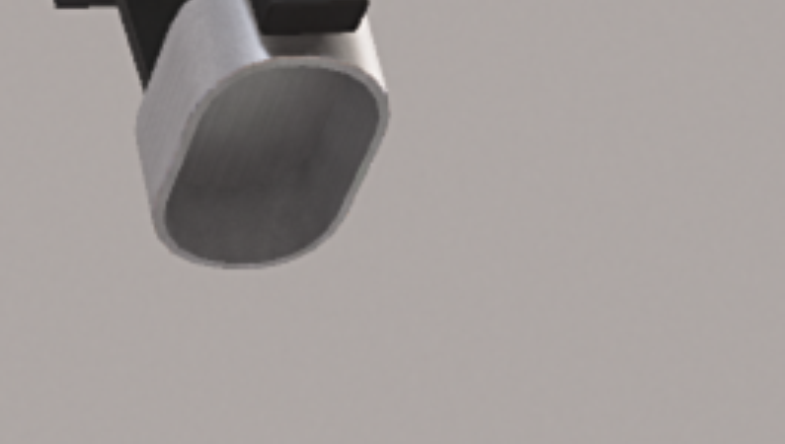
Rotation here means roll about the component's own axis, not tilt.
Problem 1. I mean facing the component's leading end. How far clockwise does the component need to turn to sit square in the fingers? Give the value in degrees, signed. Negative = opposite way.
-5
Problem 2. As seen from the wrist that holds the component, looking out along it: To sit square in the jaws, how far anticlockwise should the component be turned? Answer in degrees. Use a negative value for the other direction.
-5
